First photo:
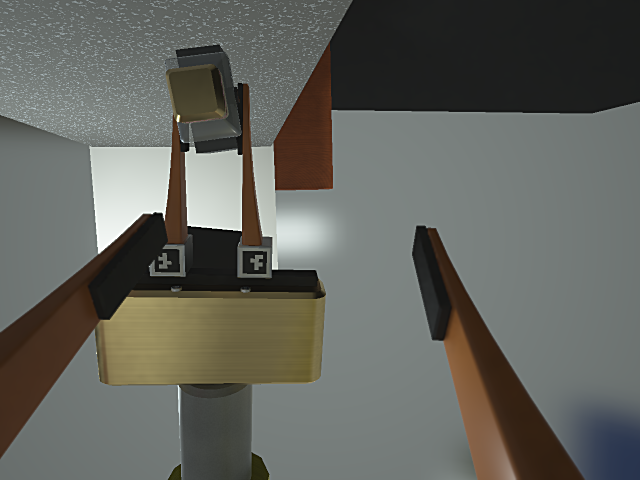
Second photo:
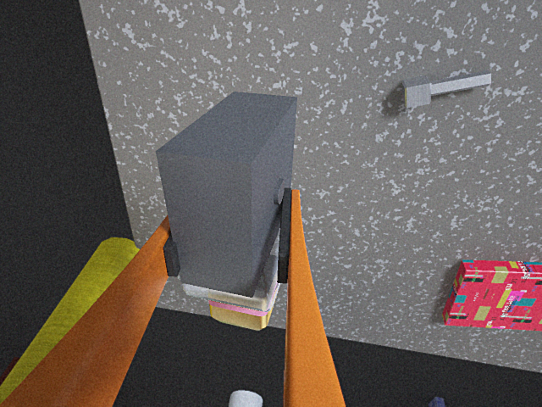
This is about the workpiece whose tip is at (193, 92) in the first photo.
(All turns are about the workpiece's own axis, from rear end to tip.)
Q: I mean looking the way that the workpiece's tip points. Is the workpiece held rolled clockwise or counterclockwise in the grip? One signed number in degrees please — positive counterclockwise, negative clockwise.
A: -10.6
